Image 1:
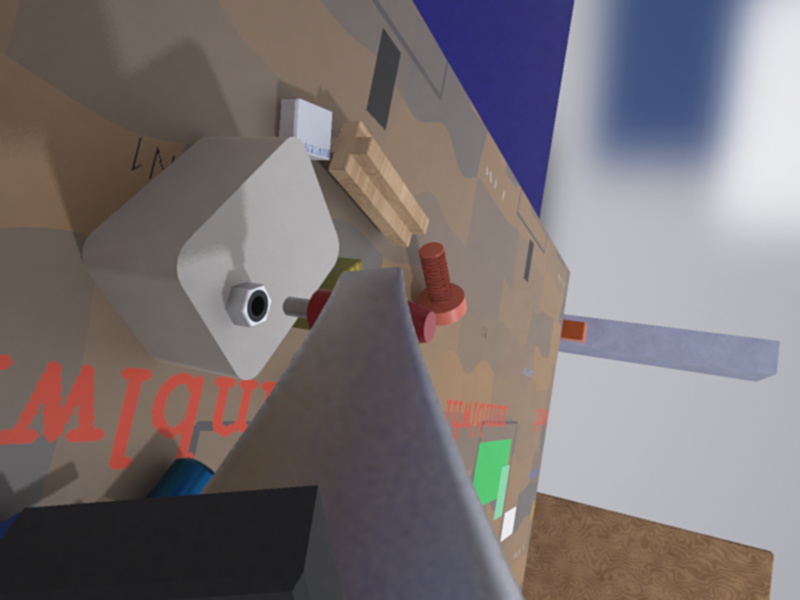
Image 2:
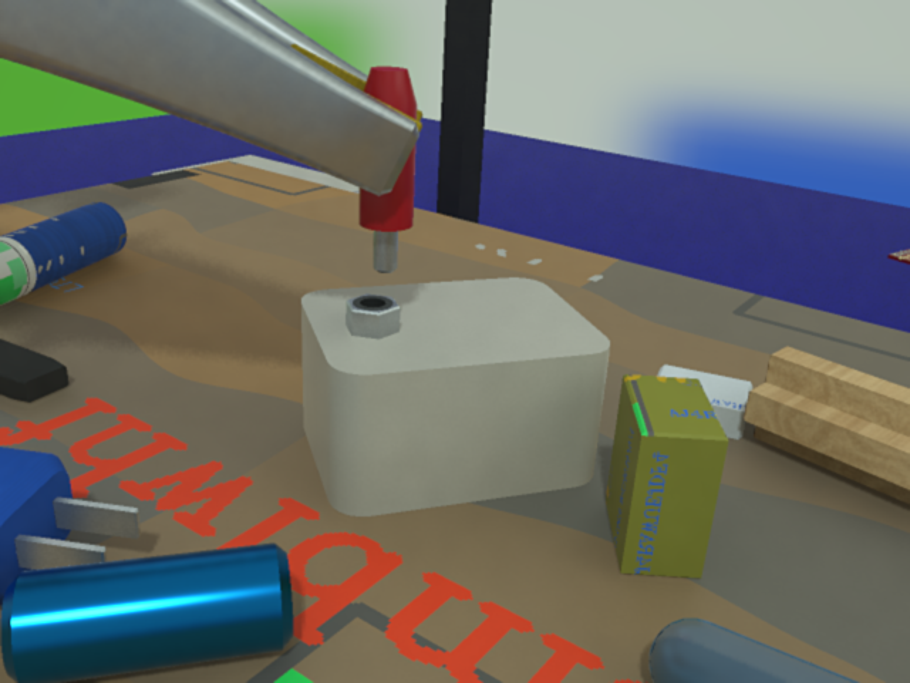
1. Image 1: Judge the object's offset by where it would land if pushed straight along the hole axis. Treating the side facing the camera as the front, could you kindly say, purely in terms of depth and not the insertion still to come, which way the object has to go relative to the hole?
Toward the front
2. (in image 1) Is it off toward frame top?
Yes
